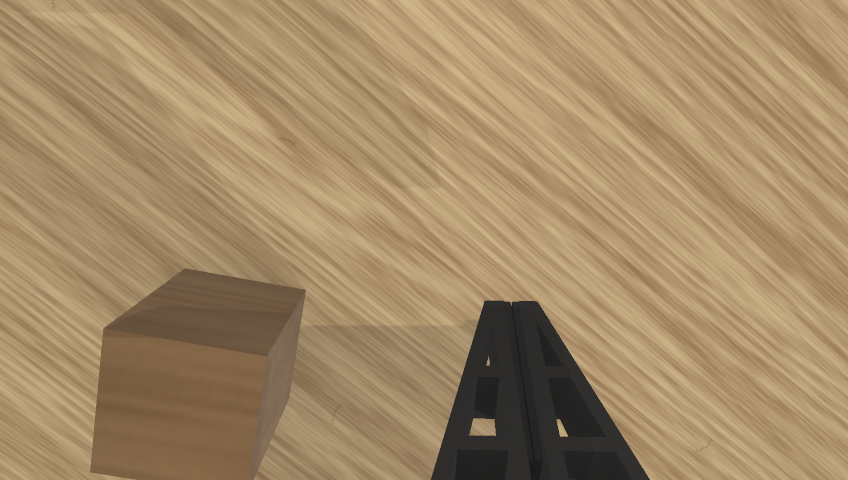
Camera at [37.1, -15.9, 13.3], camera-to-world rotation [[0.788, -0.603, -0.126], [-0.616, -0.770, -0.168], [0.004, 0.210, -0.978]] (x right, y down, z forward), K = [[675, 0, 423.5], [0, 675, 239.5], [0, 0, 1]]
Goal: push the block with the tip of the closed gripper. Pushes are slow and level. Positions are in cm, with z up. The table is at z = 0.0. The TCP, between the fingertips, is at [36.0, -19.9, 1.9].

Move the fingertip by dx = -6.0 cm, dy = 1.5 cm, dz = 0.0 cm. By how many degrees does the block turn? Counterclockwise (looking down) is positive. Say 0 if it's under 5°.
-49

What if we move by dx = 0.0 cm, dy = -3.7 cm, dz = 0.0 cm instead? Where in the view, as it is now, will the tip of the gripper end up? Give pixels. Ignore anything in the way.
[627, 466]
